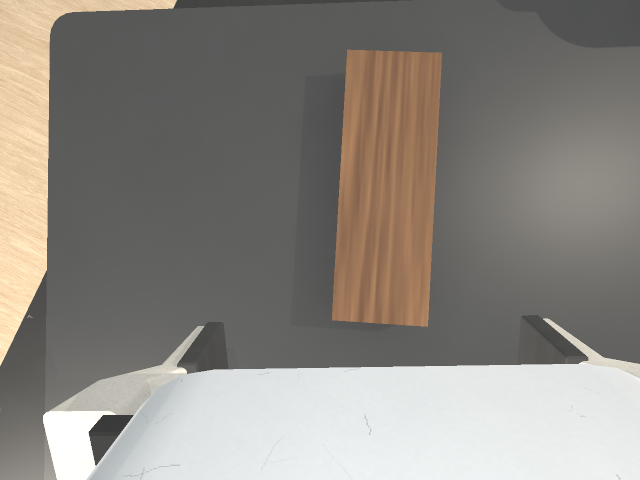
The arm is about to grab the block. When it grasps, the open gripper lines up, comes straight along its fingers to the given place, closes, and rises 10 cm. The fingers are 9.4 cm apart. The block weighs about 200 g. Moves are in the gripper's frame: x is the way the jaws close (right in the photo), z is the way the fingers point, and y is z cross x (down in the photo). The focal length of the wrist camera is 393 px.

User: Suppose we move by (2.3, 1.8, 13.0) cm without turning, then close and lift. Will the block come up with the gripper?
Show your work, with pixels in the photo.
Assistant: Open fingertips: (317, 271) and (462, 267)
Their height above the table: 1.8 cm
Way in: clear.
The fingers overlap it by 1.8 cm from their tips.
Width at the pads: 5.8 cm
Once gripped, the pads press on it head-on.
Weight: about 200 g
Center of mass: (383, 190)
The pads can hold that.
Answer: Yes

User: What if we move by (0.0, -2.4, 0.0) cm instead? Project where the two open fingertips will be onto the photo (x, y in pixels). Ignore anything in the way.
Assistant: (219, 276) and (524, 267)

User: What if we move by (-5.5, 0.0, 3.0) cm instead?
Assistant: (112, 311) and (342, 306)

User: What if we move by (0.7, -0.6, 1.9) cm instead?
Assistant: (256, 305) and (515, 299)

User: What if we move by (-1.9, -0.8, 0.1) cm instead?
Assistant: (166, 323) and (457, 317)

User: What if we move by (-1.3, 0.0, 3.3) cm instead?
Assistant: (216, 306) and (447, 301)

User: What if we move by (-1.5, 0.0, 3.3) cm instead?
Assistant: (211, 306) and (442, 301)

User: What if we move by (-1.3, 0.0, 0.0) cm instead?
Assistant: (188, 345) and (478, 340)

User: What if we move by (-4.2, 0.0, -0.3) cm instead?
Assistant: (96, 351) and (385, 346)
